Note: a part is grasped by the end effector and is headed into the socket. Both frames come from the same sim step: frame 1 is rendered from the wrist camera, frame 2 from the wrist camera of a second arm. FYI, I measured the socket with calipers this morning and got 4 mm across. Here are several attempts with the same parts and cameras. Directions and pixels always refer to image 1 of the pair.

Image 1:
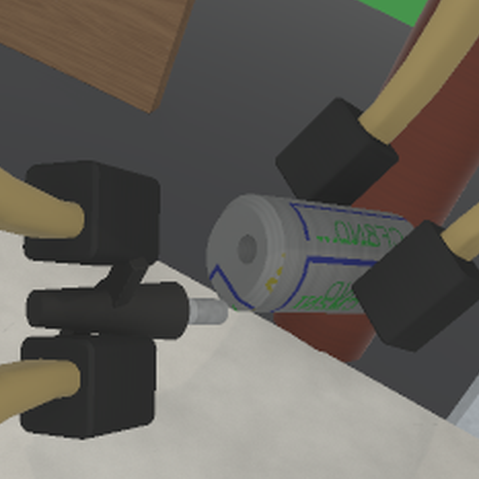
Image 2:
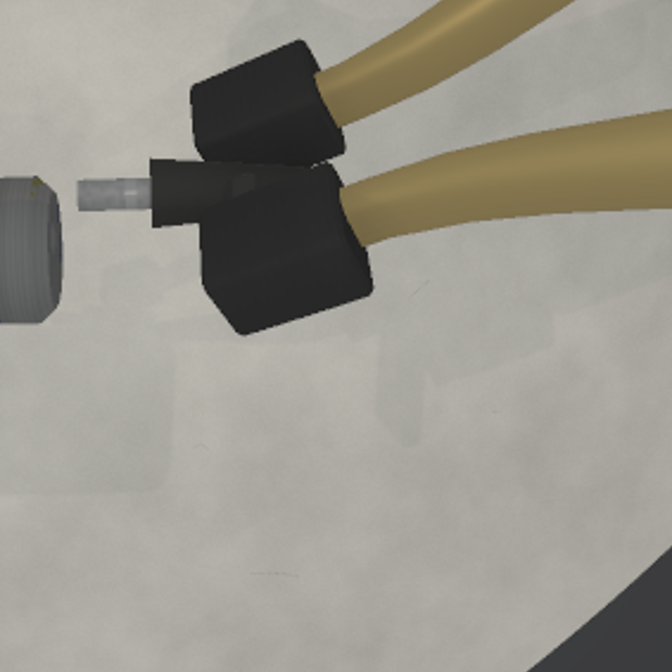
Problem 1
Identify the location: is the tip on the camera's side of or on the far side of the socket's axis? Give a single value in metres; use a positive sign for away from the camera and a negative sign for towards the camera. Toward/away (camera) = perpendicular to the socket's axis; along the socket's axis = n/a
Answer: +0.0026

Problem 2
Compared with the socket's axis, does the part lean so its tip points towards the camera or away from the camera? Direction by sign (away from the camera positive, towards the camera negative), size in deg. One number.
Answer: 0

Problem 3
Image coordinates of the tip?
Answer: (220, 311)

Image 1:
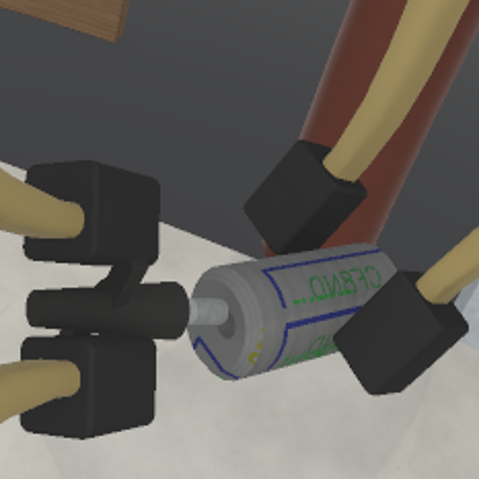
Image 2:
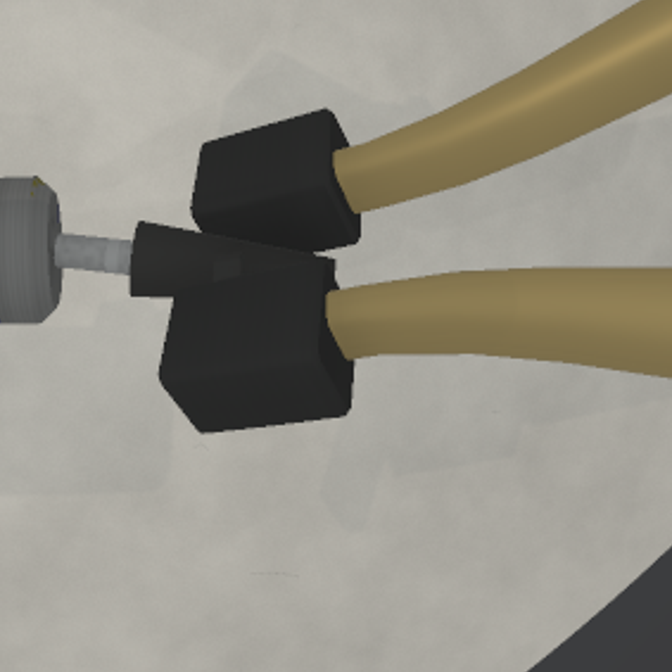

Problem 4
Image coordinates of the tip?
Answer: (220, 311)

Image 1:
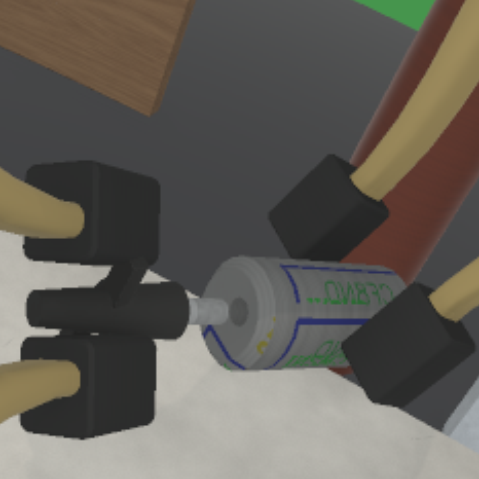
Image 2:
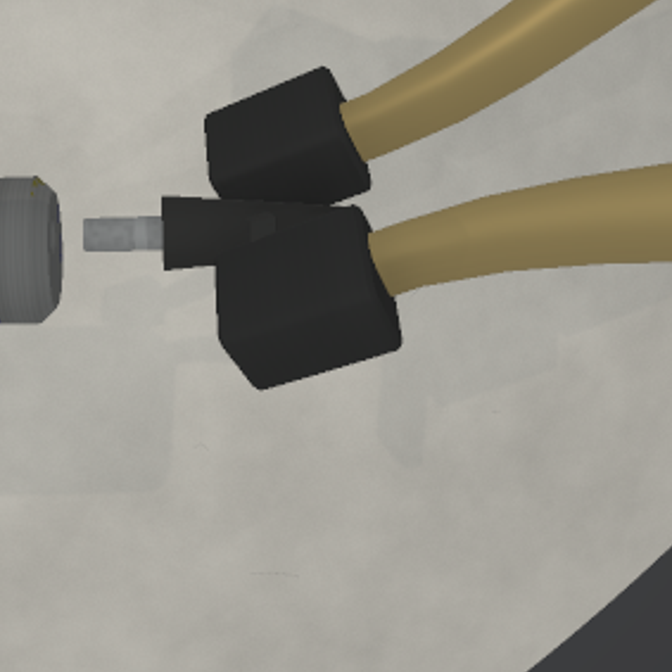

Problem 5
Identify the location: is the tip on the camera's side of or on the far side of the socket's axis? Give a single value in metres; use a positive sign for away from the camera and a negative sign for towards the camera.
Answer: 0.0000

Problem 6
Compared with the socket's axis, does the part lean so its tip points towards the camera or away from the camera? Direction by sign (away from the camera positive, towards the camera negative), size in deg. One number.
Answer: 0

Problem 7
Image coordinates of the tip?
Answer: (220, 311)

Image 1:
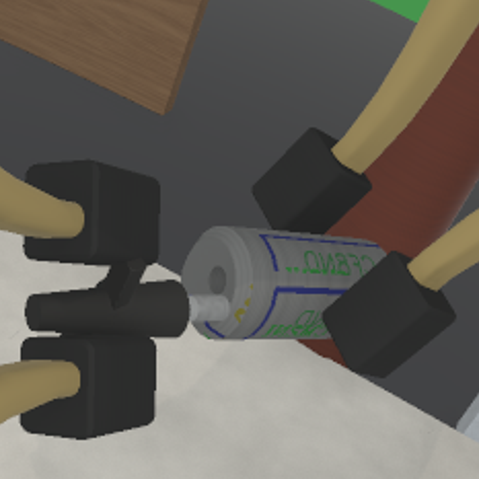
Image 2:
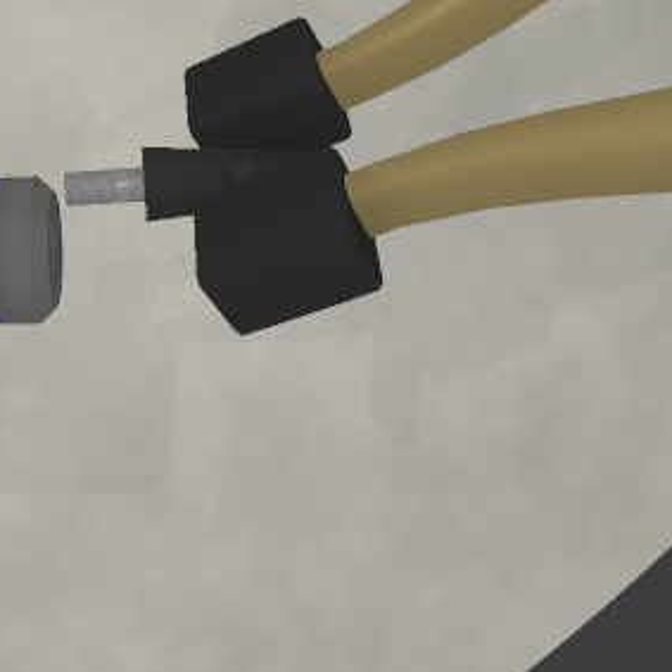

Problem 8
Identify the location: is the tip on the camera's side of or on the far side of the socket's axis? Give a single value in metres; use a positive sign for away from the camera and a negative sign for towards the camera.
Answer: -0.0031

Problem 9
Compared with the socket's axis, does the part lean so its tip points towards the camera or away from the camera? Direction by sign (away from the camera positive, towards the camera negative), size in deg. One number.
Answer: 0

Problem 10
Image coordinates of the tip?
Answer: (221, 307)
